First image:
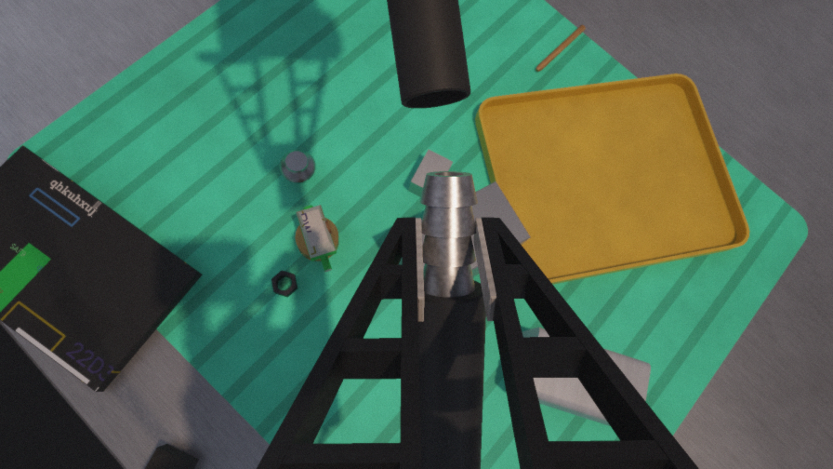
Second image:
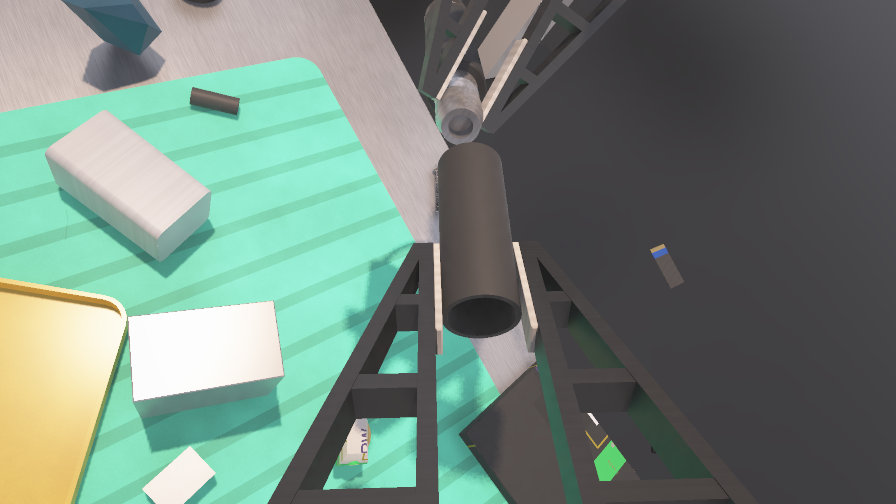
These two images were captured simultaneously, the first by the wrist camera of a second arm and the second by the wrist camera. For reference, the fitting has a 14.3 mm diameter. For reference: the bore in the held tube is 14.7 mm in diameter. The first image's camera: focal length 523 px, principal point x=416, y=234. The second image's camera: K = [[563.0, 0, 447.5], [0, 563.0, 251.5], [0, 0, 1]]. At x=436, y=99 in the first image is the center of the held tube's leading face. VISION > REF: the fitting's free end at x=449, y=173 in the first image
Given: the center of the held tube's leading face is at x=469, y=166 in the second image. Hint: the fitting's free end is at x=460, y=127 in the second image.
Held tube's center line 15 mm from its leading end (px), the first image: x=427, y=37
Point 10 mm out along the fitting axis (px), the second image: x=462, y=141
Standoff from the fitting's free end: 17.6 mm
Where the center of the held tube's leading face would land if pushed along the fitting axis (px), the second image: x=465, y=138
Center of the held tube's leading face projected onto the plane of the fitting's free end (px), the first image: x=435, y=172

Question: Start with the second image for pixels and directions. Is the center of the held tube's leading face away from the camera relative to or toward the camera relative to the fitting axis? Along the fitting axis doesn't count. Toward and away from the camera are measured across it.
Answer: Away

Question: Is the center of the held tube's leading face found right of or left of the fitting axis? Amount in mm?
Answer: 0.9 mm right

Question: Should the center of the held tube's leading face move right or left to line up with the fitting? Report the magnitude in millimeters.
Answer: 0.9 mm left

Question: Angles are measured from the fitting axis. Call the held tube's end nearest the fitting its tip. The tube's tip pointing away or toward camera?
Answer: toward

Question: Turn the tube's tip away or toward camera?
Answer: away
